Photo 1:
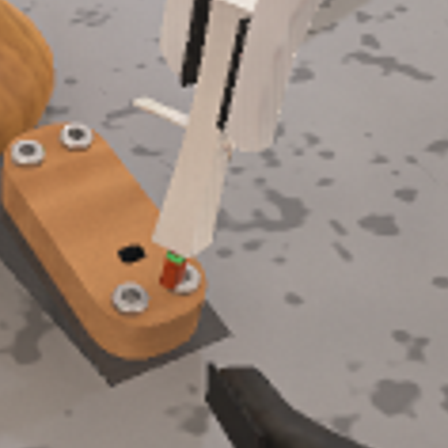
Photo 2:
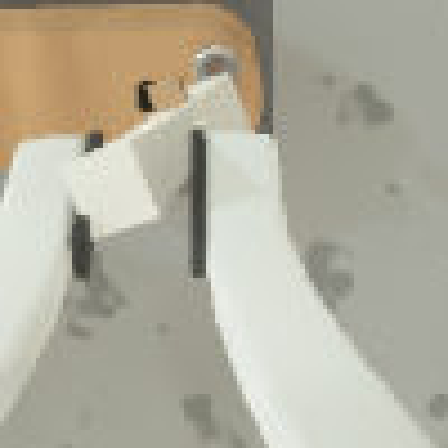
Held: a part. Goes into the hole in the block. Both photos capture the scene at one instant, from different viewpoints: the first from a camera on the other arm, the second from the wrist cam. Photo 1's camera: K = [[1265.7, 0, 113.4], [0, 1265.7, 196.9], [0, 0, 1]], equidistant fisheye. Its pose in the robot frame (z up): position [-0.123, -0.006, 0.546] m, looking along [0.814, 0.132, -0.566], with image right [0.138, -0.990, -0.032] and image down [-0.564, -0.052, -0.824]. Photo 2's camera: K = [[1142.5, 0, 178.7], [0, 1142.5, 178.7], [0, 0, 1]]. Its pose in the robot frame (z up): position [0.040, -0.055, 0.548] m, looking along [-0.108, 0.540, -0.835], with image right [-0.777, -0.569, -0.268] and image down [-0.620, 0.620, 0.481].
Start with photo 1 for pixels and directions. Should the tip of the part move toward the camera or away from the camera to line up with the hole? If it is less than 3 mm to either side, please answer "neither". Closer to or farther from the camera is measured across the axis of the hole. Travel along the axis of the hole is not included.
Away

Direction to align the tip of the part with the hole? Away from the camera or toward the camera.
Away

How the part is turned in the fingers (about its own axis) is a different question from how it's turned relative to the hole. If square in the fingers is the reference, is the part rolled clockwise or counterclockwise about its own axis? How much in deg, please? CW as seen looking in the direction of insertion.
Can't tell exactly from this view: probably between 8 degrees counterclockwise and 48 degrees counterclockwise. I'd look again from closer, or from another side.

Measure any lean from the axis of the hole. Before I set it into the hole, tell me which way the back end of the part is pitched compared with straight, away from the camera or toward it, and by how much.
Away from the camera by 20°

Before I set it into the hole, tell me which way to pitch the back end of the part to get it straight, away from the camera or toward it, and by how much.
Toward the camera by 20°

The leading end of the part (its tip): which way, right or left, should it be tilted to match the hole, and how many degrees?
Right, 3°

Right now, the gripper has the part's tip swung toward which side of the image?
Left

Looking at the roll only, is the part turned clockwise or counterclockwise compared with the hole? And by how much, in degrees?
Can't tell exactly from this view: somewhere between 1 degree counterclockwise and 40 degrees counterclockwise. A closer look or another angle would help.

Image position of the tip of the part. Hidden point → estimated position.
(170, 283)

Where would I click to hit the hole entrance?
(131, 254)

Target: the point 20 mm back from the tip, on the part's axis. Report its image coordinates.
(201, 167)

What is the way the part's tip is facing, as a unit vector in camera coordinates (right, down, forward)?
[-0.20, 0.87, 0.45]

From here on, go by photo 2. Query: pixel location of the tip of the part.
(227, 98)

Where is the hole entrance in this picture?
(150, 96)

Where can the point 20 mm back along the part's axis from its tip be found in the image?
(186, 130)

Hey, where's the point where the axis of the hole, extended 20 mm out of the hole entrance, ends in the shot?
(143, 175)

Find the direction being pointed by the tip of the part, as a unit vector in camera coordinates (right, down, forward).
[0.25, -0.24, 0.94]

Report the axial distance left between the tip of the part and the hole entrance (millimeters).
2.9

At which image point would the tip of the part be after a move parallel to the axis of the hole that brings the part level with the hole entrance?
(226, 88)

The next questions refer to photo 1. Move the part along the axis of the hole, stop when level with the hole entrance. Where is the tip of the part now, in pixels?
(167, 295)

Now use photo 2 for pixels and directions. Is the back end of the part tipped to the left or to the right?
left

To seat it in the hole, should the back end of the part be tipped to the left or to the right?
right

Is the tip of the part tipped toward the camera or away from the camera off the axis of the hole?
Away

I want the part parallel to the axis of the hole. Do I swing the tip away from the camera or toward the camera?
Toward

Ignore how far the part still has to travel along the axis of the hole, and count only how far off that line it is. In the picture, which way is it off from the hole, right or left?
right

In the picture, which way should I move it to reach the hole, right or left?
left
